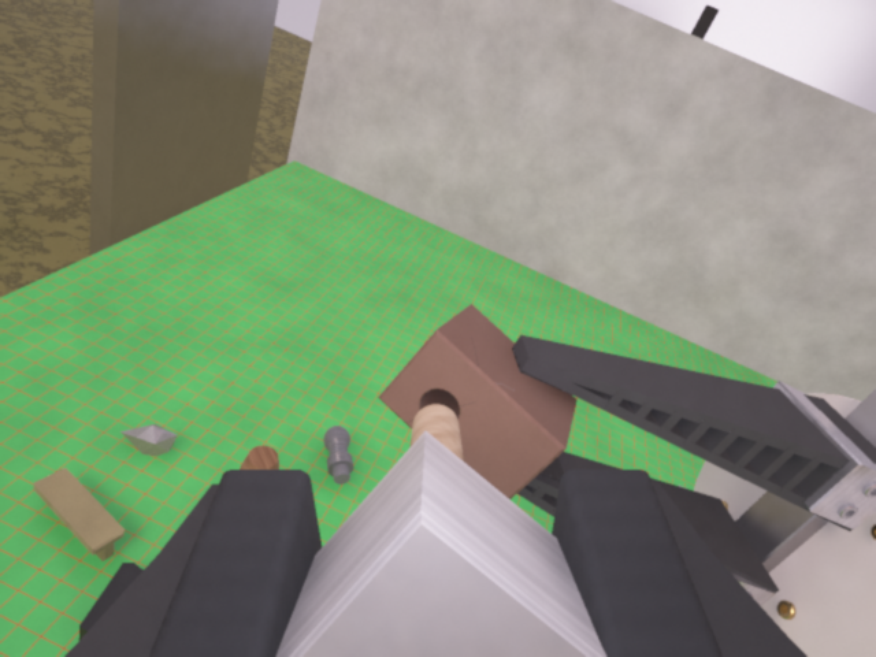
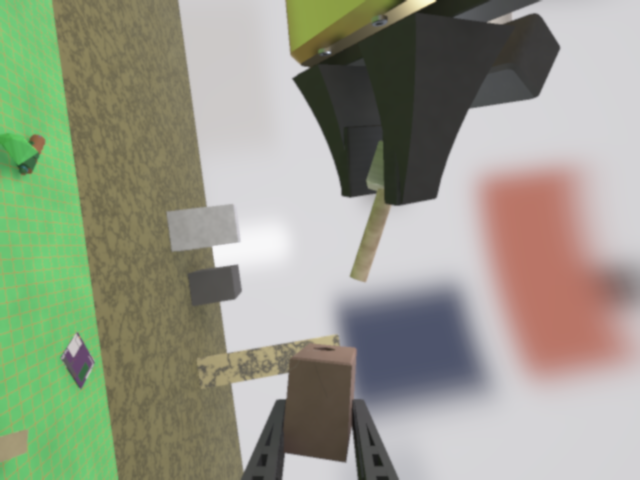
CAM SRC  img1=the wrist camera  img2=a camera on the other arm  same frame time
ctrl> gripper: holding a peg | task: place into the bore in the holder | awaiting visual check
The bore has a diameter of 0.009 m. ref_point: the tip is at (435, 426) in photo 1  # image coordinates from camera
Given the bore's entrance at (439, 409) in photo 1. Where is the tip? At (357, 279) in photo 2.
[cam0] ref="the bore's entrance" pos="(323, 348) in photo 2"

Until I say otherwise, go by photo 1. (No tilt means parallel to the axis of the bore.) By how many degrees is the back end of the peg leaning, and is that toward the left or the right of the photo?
17°, toward the right.

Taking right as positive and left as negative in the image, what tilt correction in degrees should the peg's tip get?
17°

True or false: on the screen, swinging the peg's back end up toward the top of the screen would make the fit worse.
True

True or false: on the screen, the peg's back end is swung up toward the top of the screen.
True

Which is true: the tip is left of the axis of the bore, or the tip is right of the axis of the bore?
right

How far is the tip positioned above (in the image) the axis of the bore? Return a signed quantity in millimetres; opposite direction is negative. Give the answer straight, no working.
8.8

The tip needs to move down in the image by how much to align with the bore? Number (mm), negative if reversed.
8.8

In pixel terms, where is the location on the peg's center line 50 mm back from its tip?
(435, 638)

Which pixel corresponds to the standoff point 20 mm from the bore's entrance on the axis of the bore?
(406, 448)

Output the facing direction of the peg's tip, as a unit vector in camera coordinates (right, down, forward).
[0.00, -0.14, 0.99]

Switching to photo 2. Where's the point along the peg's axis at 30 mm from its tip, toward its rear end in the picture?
(380, 209)

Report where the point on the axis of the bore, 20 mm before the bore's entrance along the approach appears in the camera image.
(327, 299)

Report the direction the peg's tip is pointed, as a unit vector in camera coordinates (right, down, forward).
[-0.30, 0.95, 0.06]

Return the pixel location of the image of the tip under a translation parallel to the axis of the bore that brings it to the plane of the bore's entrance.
(353, 352)

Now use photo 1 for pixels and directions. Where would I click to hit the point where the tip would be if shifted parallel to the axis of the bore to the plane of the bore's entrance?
(478, 373)

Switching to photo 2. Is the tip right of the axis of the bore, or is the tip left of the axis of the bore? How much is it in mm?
right, 12.0 mm

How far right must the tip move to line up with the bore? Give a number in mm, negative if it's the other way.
-12.0
